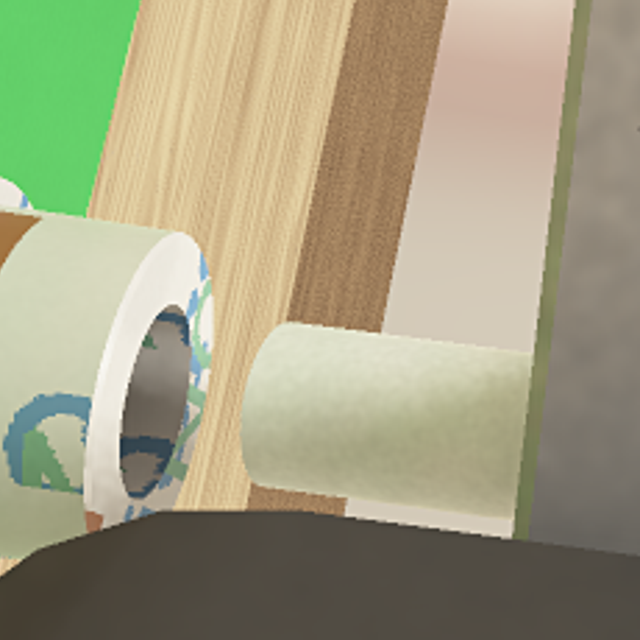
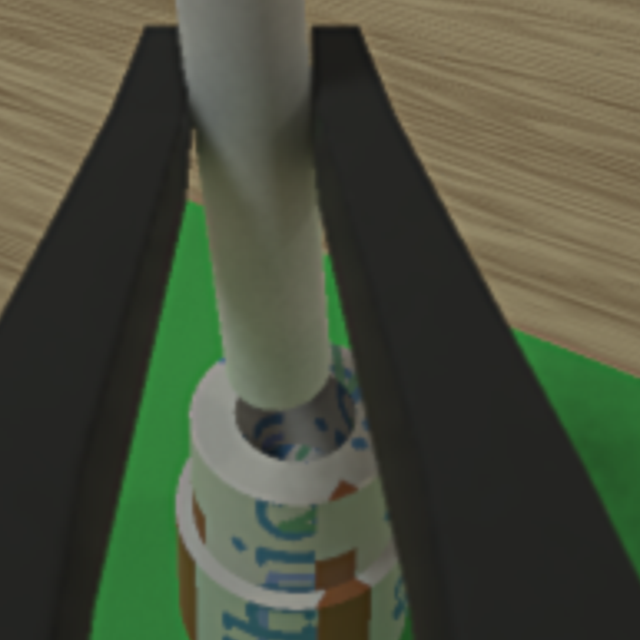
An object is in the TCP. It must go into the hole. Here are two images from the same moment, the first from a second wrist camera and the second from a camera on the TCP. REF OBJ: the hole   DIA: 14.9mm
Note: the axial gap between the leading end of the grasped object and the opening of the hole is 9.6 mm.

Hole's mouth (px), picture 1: (157, 401)
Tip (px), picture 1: (278, 404)
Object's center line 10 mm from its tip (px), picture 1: (406, 421)
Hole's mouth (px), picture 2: (295, 411)
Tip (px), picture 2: (278, 363)
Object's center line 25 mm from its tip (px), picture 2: (262, 210)
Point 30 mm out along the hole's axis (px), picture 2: (298, 209)
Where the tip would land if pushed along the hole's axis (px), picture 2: (277, 425)
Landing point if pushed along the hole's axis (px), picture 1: (148, 385)

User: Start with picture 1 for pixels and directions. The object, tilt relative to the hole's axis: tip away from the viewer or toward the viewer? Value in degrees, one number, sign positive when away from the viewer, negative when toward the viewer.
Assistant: 9

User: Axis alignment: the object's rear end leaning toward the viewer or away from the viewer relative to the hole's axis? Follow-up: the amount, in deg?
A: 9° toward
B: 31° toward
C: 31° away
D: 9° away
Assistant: A

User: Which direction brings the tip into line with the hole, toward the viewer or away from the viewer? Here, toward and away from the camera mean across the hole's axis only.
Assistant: Away

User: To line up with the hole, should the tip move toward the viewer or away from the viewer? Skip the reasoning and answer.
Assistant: Away

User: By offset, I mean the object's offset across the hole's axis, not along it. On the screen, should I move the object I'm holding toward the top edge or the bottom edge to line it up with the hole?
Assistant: bottom

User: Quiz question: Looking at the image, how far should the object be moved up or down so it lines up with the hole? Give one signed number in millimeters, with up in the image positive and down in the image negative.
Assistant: -1.1 mm

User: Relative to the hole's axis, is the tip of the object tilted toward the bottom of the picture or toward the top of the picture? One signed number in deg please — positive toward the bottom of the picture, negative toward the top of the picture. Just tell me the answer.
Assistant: 1
